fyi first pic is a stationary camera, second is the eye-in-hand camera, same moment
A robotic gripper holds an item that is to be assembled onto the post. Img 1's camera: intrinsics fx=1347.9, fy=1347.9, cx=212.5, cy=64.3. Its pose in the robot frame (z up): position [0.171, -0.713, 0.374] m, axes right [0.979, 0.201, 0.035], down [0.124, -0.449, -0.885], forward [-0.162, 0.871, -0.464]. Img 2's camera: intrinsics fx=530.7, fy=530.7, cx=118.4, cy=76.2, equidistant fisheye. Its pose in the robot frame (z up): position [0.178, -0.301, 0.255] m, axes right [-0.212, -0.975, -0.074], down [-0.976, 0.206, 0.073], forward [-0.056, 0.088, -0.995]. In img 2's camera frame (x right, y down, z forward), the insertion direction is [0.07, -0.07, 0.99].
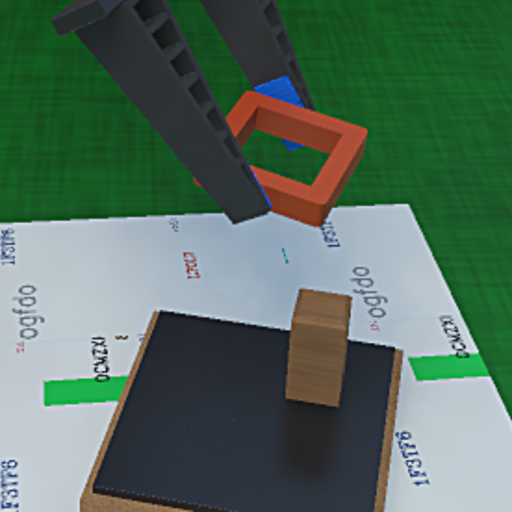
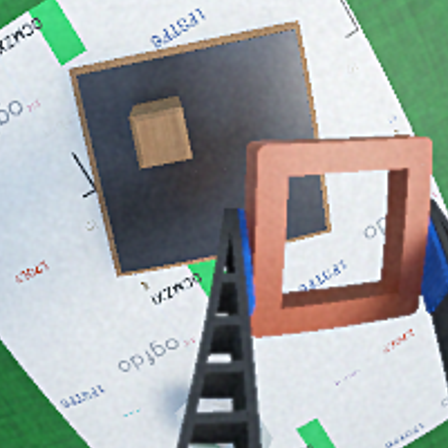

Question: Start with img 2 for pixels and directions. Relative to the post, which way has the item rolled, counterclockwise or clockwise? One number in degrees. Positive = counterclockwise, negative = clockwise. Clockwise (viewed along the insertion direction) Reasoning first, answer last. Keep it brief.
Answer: Across its leading end, its midline runs from (324,312) to (334,137)
Matched to the post, that would run from (340,308) to (317,140)
So it's rolled about 12° clockwise
Answer: -12
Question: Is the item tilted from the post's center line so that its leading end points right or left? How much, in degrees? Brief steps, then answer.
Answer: Leading end at (331,228)
10 mm back along its center line: (348,239)
If it were straight, that would be at (344,243)
The difference has a component of 3.8 px right
At about 4.04 px/mm, that's 3.8 / 4.04 = 0.9 mm
Its rear end leans asin(0.9 / 10) = 5° that way, so its leading end points left
Answer: Left, 5°
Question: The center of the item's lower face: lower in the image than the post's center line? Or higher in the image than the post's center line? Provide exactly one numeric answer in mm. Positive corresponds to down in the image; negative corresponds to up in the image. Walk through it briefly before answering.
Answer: Leading end at (331,228), post at (160,139)
Gap along the axis ≈ 83.5 mm
Pushed straight on, it lands at (266,155)
Its miss has a component of 16.4 px down in the image
Scale that way ≈ 2.51 px/mm
Offset = 16.4 / 2.51 = 6.5 mm
Answer: 6.5
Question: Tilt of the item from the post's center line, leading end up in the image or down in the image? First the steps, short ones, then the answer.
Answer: Leading end at (331,228)
10 mm back along its center line: (348,239)
If it were straight, that would be at (344,243)
The difference has a component of 4.1 px up in the image
At about 4.09 px/mm, that's 4.1 / 4.09 = 1.0 mm
Its rear end leans asin(1.0 / 10) = 6° that way, so its leading end points down in the image
Answer: Down
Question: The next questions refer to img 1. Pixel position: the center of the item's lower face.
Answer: (280,167)
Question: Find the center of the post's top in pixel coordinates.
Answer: (322,304)
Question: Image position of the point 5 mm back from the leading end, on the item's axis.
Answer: (281,156)
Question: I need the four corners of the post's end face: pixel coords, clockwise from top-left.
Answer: (303,288), (347,294), (341,321), (297,314)
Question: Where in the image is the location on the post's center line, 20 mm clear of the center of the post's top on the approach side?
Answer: (326,262)
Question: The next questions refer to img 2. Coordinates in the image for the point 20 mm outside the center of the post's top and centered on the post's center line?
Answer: (161,149)
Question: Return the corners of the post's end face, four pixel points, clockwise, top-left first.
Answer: (134,122), (178,113), (186,155), (143,164)
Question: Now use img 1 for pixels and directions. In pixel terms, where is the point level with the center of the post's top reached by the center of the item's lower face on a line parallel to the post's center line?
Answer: (266,364)
